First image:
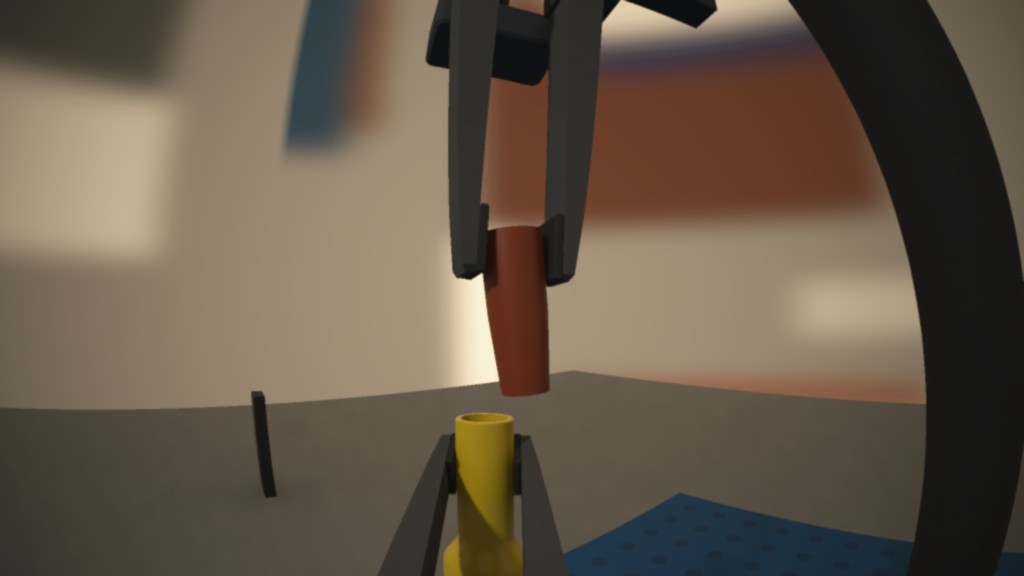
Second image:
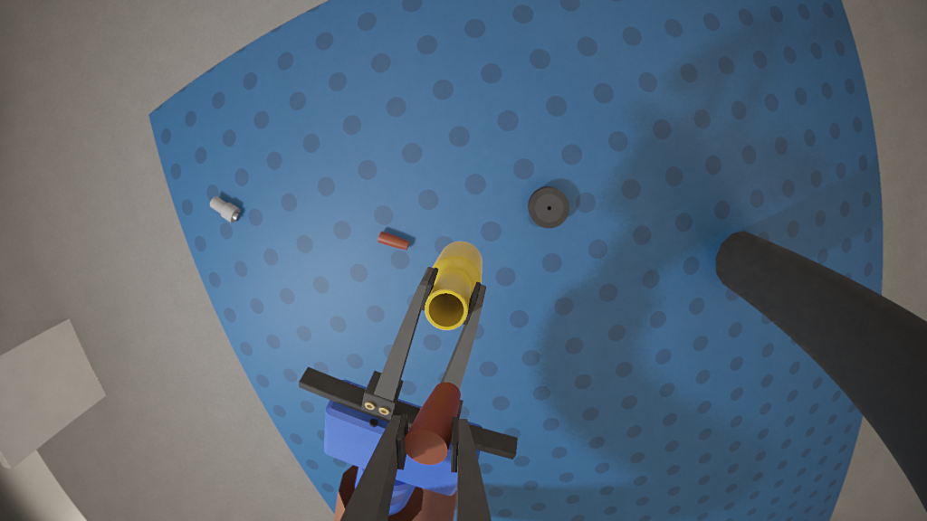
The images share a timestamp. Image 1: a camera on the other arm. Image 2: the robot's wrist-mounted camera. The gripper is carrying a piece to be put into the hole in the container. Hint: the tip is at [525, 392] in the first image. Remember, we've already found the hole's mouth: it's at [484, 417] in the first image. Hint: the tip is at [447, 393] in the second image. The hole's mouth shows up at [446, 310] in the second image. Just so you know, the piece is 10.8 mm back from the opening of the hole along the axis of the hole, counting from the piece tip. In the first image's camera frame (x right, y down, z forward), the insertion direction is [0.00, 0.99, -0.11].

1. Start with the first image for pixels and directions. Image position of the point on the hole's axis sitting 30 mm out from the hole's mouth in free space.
[484, 311]
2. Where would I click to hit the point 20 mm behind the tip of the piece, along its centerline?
[516, 300]
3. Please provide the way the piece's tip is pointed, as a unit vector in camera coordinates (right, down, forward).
[0.10, 0.99, -0.08]
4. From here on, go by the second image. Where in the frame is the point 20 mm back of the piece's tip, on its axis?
[435, 422]
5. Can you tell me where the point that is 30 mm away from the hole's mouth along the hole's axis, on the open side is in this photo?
[437, 340]
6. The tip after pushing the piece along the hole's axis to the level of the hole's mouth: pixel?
[449, 380]
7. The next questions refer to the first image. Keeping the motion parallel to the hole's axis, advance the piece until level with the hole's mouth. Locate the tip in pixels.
[525, 440]
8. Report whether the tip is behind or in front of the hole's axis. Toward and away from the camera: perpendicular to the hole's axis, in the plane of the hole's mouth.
In front
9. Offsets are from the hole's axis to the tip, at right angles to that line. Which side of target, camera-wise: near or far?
Near.
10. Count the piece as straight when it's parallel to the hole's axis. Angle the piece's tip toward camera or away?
toward
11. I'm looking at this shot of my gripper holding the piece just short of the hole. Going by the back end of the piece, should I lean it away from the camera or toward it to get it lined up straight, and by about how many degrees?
Away from the camera, 2°
